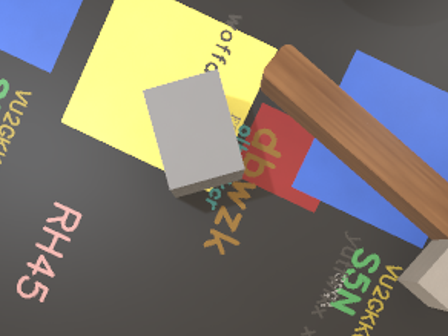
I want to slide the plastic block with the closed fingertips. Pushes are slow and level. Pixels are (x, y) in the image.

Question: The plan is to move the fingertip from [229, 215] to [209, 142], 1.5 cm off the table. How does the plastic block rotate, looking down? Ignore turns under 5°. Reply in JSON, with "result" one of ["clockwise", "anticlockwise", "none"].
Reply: {"result": "anticlockwise"}
